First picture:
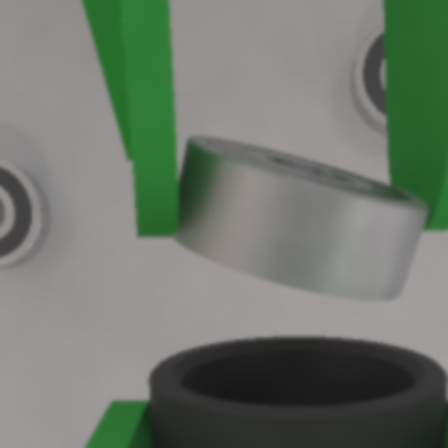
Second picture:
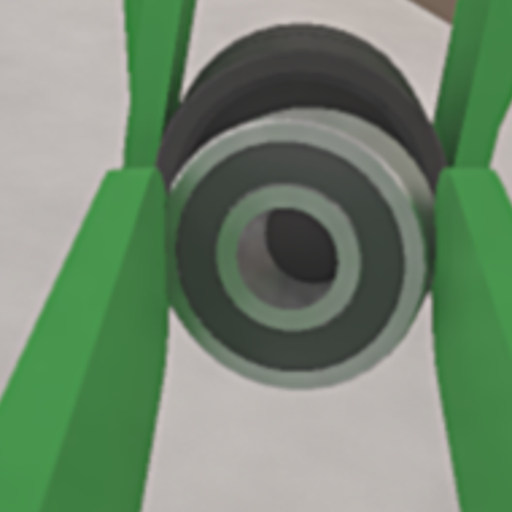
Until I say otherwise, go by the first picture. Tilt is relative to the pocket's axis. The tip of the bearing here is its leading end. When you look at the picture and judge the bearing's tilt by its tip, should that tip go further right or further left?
The tip should go further right.

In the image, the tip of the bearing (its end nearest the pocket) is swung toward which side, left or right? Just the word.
left

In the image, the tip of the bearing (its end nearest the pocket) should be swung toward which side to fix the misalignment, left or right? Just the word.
right

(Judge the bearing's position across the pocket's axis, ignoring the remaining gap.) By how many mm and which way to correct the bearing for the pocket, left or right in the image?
1.3 mm right

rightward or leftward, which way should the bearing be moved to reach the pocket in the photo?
rightward

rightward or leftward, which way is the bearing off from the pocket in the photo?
leftward

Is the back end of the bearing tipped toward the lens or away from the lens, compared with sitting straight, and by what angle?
Toward the lens, 3.3°
